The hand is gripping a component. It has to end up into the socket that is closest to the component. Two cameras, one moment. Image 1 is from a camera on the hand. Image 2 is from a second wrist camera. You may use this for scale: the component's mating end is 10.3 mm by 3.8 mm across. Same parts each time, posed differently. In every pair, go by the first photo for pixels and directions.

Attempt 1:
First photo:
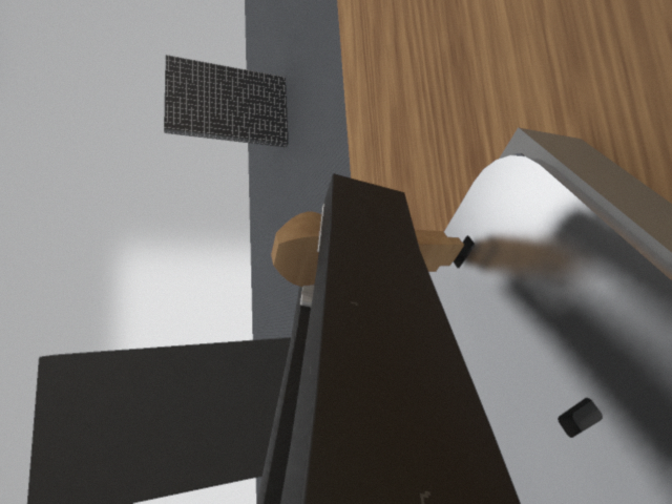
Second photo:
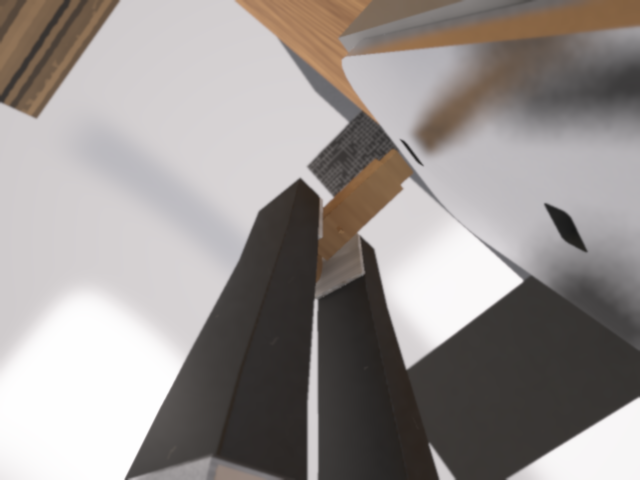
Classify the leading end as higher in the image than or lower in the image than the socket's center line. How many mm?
0.0 mm
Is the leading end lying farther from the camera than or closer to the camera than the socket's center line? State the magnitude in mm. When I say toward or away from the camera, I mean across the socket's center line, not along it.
0.0 mm
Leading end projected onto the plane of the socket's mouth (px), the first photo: [462, 252]
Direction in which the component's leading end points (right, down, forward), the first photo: [0.93, 0.01, 0.38]

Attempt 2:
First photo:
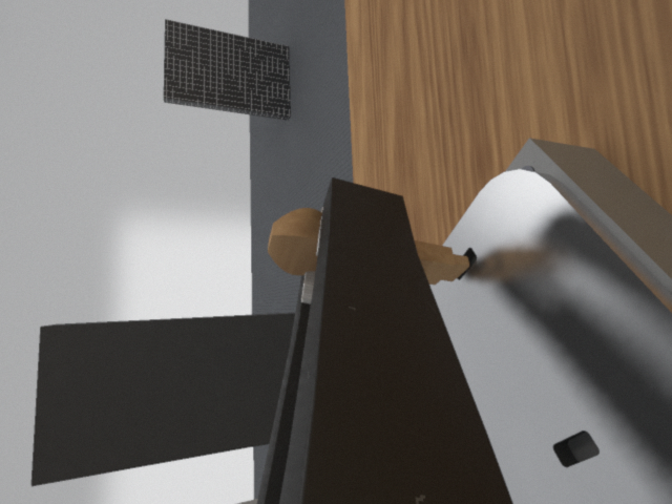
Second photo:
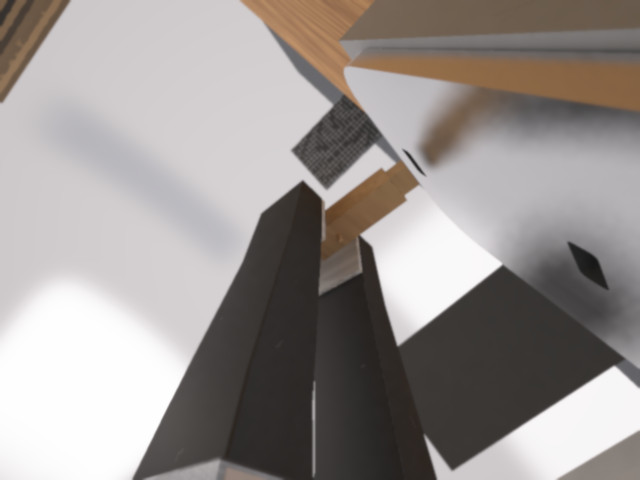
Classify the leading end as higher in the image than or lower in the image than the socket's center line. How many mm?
Lower, 1.7 mm
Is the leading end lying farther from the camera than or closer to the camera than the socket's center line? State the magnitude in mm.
Closer, 1.2 mm
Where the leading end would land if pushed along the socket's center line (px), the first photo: [467, 269]
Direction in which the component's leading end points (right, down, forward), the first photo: [0.96, 0.16, 0.24]

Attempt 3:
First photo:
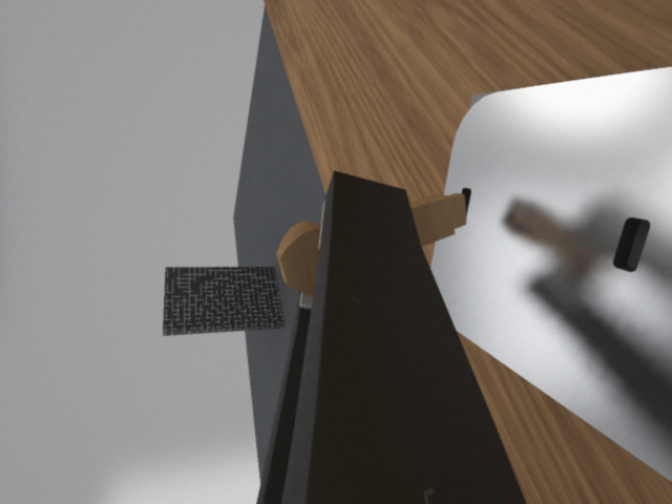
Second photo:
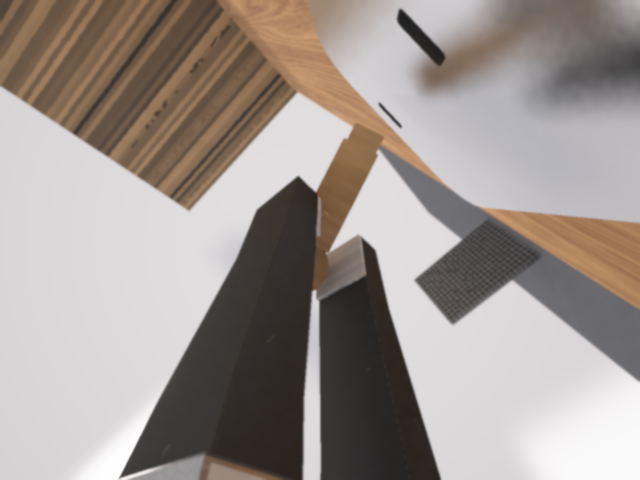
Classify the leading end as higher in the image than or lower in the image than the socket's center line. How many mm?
Lower, 1.3 mm
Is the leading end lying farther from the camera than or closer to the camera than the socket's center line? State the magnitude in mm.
Closer, 11.1 mm
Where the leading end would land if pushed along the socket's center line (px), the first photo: [486, 210]
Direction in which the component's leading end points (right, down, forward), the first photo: [0.91, -0.31, 0.27]
